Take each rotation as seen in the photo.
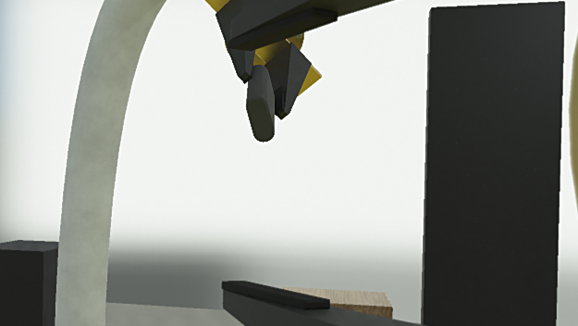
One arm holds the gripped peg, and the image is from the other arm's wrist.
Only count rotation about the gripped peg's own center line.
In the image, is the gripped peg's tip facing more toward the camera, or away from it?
toward
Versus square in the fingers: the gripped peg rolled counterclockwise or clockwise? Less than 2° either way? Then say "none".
clockwise
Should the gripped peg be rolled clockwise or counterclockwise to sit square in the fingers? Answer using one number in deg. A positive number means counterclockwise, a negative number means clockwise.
28
